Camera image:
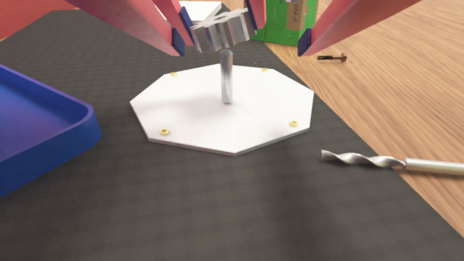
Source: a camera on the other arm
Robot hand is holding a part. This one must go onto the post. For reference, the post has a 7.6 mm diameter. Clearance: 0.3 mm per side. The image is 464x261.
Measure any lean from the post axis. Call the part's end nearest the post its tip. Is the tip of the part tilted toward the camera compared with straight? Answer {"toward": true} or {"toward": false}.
{"toward": true}
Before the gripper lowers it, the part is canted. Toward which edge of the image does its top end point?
Left
